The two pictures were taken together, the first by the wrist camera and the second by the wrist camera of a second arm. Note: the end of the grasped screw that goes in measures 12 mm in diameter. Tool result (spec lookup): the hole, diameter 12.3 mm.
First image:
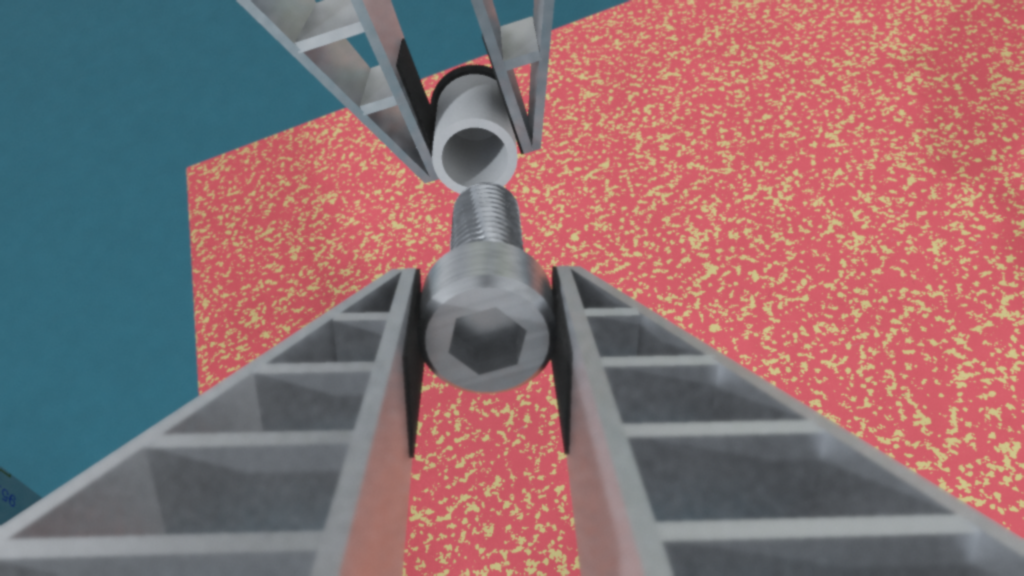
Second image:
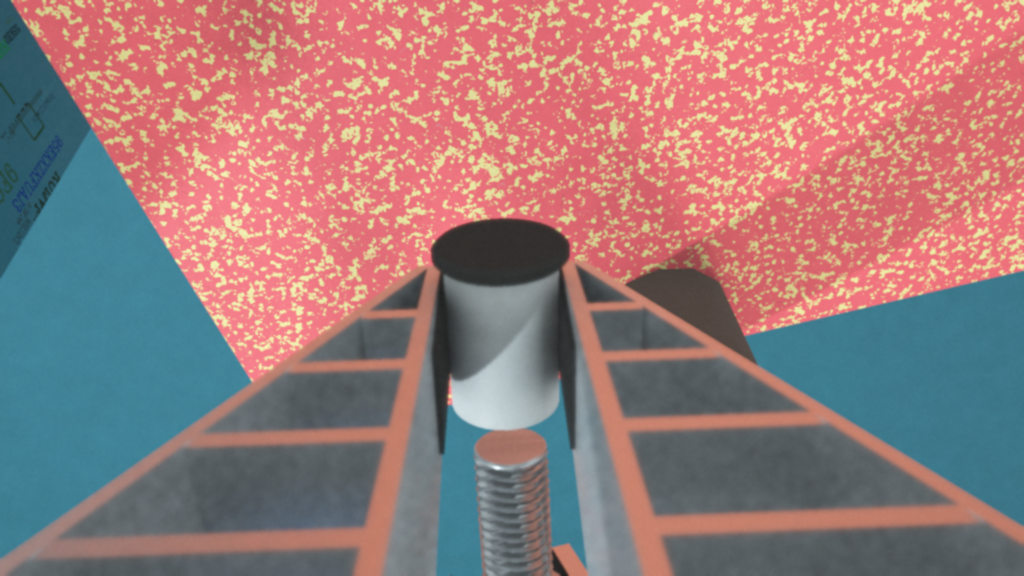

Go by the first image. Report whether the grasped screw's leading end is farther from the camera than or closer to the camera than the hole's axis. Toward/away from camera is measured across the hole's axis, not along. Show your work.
The first image: tip at x=486, y=212, hole at x=474, y=158
The second image: tip at x=510, y=445, hole at x=505, y=398
Let g be the gap along the axis, d the offset away from the first image's camera, and s the offset to the right in the first image
s ≈ 2.0 mm
In the first image it looks 9.2 mm out along the axis: 0.43 g + 0.9 d - 0.01 s = 9.2
In the second image it looks 7.4 mm out along the axis: 0.83 g - 0.53 d - 0.17 s = 7.4
Solving: g = 12.2 mm, d = 4.4 mm
So: farther

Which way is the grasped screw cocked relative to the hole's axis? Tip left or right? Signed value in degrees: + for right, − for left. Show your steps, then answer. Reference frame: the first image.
Tip at x=486, y=212
30 mm back along its center line: x=486, y=296
If it were straight, that would be at x=488, y=312
The difference has a component of 1.1 px left
At about 6.94 px/mm, that's 1.1 / 6.94 = 0.2 mm
Its back end leans asin(0.2 / 30) = 0° that way
So: 0

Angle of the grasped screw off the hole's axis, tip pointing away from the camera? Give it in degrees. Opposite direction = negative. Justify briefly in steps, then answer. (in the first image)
If it were straight, the grasped screw would be seen about 29° from end-on
It's seen about 24° from end-on
Its back end leans 29 - 24 = 5° closer to the camera, so its tip points farther from the camera
So: 5
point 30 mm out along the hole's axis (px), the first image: x=474, y=242
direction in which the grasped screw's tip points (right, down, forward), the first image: [-0.03, -0.48, 0.88]
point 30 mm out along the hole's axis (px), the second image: x=510, y=552
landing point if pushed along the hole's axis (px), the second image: x=508, y=380
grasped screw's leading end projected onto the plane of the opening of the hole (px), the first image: x=485, y=180
